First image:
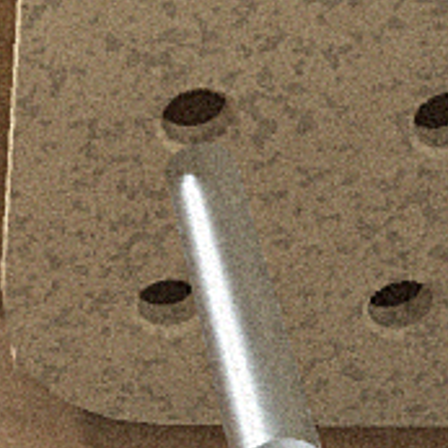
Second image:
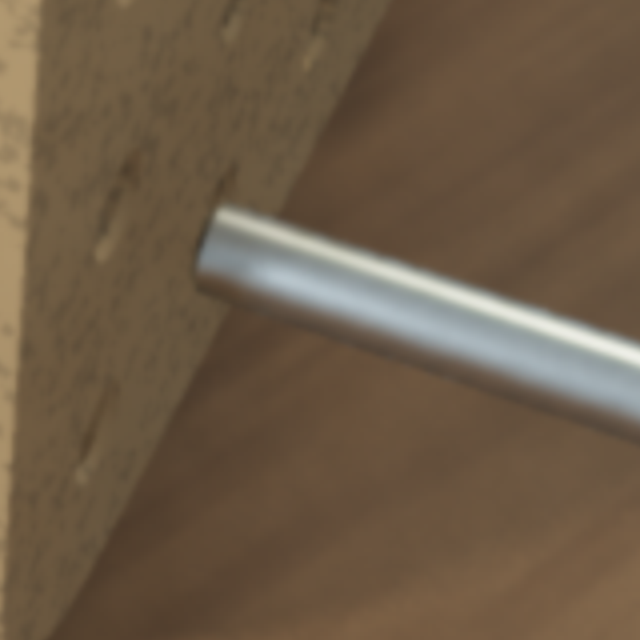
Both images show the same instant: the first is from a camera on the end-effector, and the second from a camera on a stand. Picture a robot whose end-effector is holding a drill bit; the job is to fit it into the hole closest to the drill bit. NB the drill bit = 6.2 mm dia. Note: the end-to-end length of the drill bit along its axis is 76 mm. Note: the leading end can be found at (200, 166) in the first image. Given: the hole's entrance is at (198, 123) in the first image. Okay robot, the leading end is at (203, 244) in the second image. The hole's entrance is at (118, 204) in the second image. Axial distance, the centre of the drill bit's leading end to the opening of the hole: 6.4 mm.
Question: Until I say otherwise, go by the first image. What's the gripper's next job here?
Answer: Shift the drill bit 1 mm to the right. Then slide it straight in.
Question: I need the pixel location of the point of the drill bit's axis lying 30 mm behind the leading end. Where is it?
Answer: (269, 427)
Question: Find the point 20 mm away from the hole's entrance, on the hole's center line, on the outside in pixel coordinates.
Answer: (238, 271)
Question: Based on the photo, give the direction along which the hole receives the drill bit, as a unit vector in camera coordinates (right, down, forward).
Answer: [0.00, -0.55, 0.83]
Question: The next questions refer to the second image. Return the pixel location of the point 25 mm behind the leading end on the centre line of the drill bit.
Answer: (567, 369)
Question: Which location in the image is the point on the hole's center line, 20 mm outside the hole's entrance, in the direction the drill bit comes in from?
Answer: (403, 302)
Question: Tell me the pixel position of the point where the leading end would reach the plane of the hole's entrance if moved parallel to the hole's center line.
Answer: (113, 213)
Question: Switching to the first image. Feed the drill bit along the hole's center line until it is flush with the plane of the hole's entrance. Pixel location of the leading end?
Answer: (188, 123)
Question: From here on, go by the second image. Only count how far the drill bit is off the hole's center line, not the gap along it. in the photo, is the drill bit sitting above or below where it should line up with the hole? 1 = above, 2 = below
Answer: 2
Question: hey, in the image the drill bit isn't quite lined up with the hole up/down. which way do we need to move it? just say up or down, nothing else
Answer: up
